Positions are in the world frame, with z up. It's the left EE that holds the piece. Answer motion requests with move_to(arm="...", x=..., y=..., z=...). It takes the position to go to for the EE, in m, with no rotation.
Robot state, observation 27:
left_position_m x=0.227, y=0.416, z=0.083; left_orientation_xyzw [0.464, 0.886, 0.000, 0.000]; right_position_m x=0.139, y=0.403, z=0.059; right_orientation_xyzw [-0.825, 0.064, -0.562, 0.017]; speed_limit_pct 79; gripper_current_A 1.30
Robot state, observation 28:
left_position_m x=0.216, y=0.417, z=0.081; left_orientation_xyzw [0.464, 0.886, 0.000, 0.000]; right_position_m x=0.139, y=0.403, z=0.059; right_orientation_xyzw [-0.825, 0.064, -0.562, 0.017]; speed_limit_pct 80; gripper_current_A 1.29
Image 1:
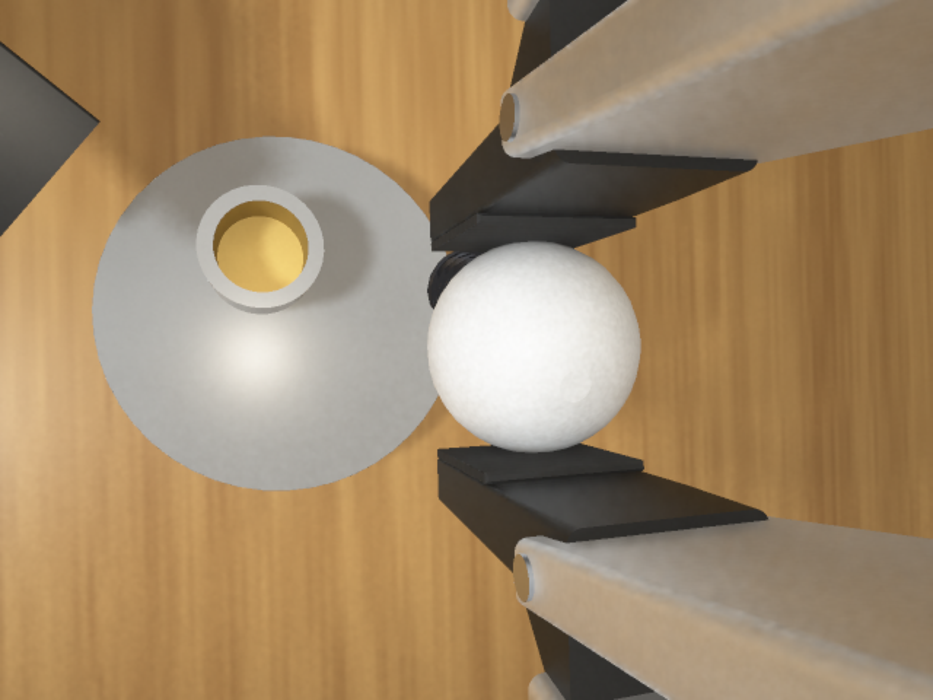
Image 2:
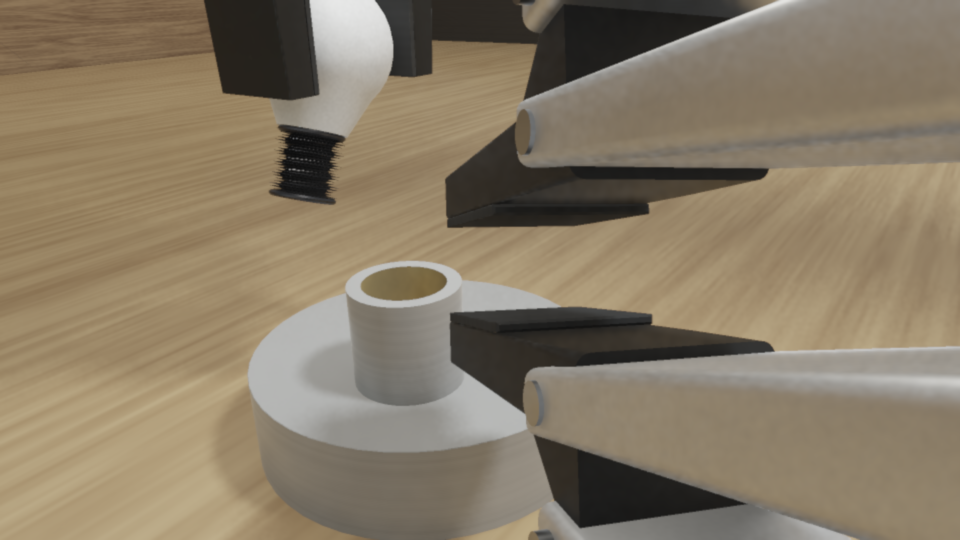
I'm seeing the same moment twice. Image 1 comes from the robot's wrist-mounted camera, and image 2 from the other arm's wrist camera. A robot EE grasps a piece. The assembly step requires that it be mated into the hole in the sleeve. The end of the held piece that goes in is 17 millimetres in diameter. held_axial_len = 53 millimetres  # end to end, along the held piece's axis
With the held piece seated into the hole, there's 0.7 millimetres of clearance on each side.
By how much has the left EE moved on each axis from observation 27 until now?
x=-0.011, y=0.001, z=-0.002

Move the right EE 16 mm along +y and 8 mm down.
move_to(arm="right", x=0.139, y=0.419, z=0.051)
